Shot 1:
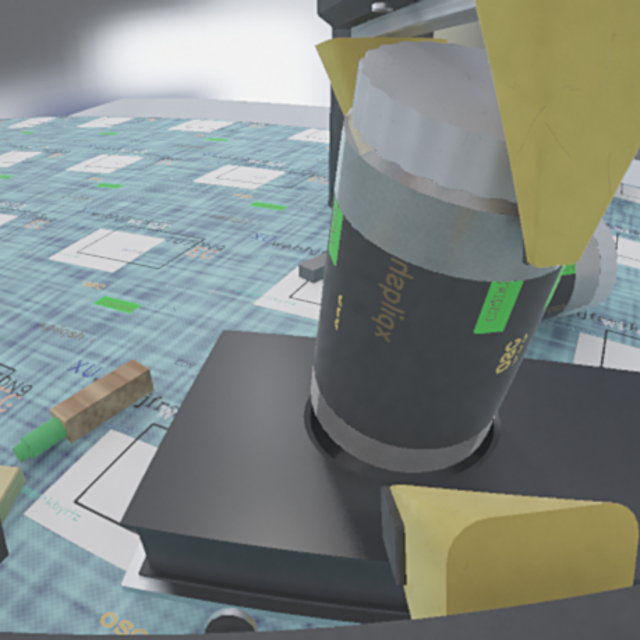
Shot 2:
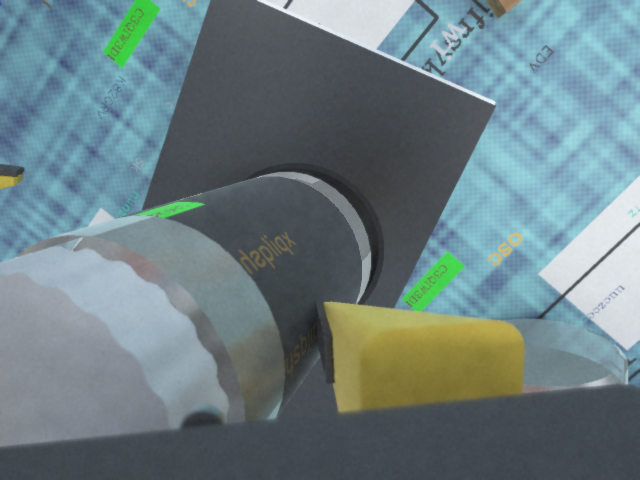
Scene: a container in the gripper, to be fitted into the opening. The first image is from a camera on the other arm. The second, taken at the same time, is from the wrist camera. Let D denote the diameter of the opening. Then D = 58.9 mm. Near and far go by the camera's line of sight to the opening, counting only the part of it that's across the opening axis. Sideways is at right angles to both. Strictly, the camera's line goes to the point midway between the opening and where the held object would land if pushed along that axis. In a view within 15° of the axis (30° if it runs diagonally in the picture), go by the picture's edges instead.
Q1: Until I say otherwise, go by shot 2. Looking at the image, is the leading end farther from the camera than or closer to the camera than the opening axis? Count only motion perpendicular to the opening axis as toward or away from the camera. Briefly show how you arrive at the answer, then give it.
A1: Shot 2: leading end at (293, 252), opening at (296, 250)
Shot 1: leading end at (401, 398), opening at (403, 414)
Let g be the gap along the axis, d the offset away from shot 2's camera, and s the offset to the right in shot 2
s ≈ -0.8 mm
In shot 2 it looks 1.2 mm out along the axis: 0.29 g + 0.96 d + 0.01 s = 1.2
In shot 1 it looks 4.9 mm out along the axis: 0.78 g - 0.08 d + 0.62 s = 4.9
Solving: g = 6.8 mm, d = -0.8 mm
Answer: closer
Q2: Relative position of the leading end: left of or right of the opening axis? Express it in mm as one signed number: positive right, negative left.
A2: -0.8
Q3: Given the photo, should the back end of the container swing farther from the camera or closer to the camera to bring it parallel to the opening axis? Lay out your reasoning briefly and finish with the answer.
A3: Leading end at (293, 252)
50 mm back along its center line: (216, 307)
If it were straight, that would be at (262, 304)
The difference has a component of 27.5 px farther from the camera
At about 3.69 px/mm, that's 27.5 / 3.69 = 7.5 mm
Its back end leans asin(7.5 / 50) = 9° that way, so its leading end points closer to the camera
Answer: closer
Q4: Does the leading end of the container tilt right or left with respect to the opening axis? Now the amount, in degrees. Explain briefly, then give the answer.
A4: Leading end at (293, 252)
50 mm back along its center line: (216, 307)
If it were straight, that would be at (262, 304)
The difference has a component of 38.6 px left
At about 4.03 px/mm, that's 38.6 / 4.03 = 9.6 mm
Its back end leans asin(9.6 / 50) = 11° that way, so its leading end points right
Answer: 11° right
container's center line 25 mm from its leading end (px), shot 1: (417, 342)
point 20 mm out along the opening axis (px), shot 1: (407, 362)
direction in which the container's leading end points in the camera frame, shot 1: [-0.15, 0.62, 0.77]
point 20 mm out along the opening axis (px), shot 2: (287, 266)
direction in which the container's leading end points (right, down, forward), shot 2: [0.33, -0.25, 0.91]
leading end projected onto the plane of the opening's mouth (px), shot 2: (296, 247)
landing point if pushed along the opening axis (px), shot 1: (400, 415)
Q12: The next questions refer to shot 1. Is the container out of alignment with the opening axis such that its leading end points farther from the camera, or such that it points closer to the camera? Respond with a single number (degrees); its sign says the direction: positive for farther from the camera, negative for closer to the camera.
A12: 12
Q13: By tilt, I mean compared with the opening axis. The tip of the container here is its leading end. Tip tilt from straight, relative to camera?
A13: 12° away from the camera.
